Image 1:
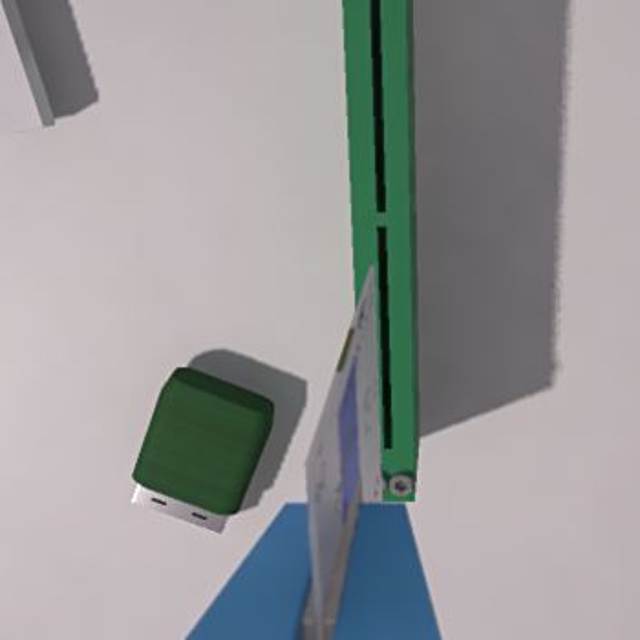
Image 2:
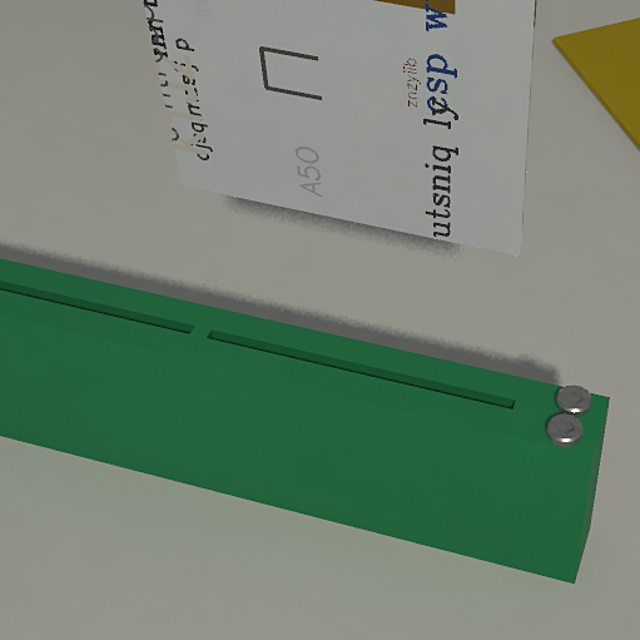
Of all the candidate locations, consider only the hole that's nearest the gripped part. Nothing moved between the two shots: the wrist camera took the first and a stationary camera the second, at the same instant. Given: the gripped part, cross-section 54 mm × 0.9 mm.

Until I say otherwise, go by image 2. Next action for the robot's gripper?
It's lined up and straight, so guide it straight in.
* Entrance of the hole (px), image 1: x=385, y=342
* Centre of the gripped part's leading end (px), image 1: x=376, y=395
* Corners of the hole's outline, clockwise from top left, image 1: x=377, y=227, x=386, y=227, x=392, y=447, x=383, y=447
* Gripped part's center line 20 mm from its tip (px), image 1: x=368, y=436
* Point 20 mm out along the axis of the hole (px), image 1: x=378, y=373
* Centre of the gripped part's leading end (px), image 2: x=347, y=219
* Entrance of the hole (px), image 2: x=358, y=368
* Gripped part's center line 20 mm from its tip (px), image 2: x=338, y=109
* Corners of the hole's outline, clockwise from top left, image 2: x=212, y=329, x=514, y=399, x=511, y=409, x=207, y=338
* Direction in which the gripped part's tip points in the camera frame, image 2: [-0.01, 0.66, 0.75]
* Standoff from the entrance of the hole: 0.0331 m
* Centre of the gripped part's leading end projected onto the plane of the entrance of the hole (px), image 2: x=359, y=366
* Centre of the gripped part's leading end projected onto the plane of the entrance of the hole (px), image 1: x=387, y=343
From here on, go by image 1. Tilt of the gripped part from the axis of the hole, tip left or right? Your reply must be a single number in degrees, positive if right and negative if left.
0
